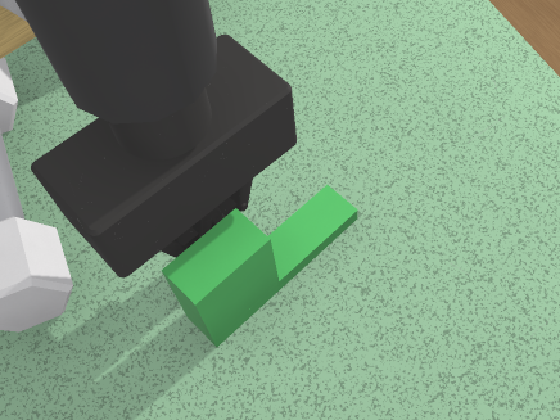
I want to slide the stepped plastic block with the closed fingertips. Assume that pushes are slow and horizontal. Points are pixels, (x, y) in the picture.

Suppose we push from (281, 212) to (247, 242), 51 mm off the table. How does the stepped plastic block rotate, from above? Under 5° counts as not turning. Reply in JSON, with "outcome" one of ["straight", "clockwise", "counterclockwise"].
{"outcome": "straight"}
